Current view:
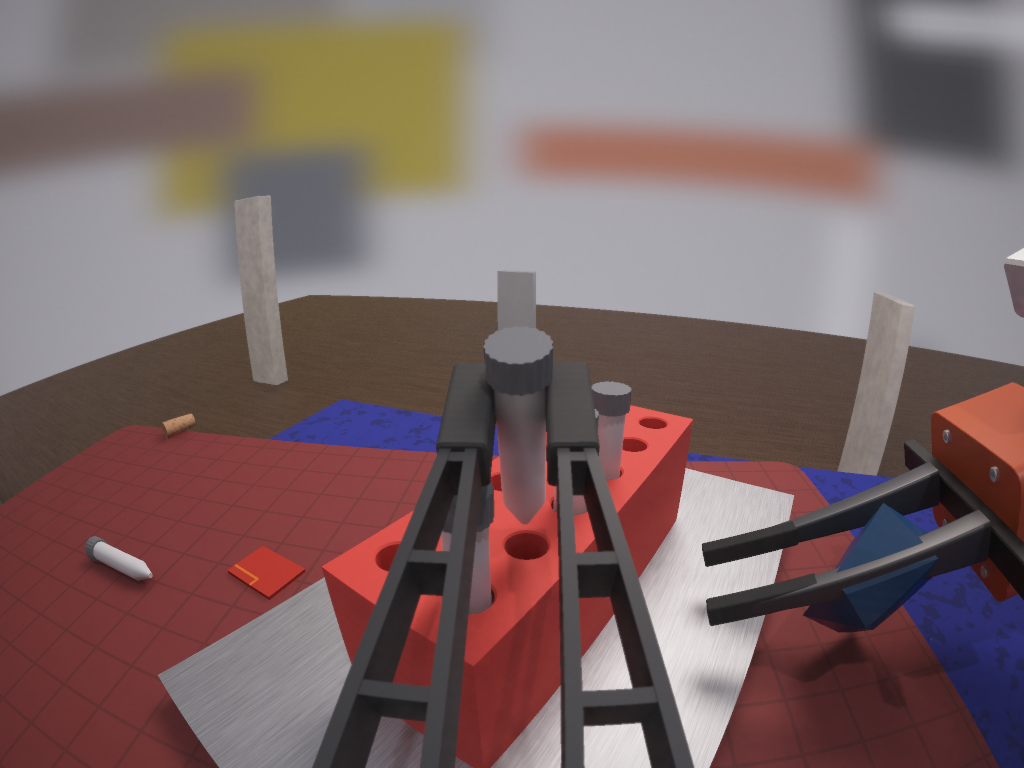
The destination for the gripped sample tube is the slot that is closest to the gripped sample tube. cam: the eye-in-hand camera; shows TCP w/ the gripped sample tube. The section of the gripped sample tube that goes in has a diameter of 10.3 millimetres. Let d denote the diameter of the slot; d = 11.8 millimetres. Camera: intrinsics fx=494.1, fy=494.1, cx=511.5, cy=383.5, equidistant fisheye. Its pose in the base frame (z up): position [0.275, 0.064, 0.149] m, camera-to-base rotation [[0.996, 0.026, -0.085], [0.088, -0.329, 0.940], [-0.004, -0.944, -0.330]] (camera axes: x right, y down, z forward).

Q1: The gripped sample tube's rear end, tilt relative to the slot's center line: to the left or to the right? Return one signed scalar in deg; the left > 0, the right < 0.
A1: +2

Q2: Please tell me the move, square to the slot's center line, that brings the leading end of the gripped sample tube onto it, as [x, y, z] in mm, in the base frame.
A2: [0.5, 0.8, 0.0]

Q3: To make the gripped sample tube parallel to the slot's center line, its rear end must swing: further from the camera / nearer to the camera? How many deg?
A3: further, 18°

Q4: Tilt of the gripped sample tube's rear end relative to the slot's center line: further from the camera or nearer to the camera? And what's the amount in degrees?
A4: nearer, 18°

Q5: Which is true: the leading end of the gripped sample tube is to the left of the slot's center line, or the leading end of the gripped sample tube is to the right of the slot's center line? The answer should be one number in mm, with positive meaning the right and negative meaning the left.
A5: -0.5

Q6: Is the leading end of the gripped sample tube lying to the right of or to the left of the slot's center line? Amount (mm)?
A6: left, 0.5 mm

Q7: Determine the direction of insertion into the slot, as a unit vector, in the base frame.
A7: [0.00, 0.00, -1.00]

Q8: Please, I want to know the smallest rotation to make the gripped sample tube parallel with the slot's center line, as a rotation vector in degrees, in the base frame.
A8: [-18, 1, 0]

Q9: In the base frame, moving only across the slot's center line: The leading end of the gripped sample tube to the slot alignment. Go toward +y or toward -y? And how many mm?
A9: +y, 0.8 mm

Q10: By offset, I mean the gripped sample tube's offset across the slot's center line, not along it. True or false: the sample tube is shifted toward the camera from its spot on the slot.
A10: True

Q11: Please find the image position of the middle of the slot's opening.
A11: [526, 544]

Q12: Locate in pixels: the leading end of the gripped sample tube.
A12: [524, 520]

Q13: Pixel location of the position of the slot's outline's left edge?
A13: [504, 544]

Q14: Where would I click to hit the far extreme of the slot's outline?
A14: [526, 531]

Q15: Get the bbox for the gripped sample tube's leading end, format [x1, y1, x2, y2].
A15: [519, 516, 529, 524]

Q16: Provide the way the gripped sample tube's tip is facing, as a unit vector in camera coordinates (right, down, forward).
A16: [0.04, 0.80, 0.60]

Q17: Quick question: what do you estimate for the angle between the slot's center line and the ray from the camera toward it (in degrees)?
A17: 52°

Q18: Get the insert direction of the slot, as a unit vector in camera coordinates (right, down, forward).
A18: [0.00, 0.94, 0.33]

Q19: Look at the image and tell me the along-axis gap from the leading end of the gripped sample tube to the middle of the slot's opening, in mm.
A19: 8.3 mm

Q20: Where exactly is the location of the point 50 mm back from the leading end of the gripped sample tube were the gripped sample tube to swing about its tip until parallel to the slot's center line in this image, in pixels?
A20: [526, 326]

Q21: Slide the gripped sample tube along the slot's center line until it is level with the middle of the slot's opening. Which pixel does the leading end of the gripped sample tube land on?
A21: [524, 546]

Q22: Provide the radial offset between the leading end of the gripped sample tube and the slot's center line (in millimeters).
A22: 0.9 mm
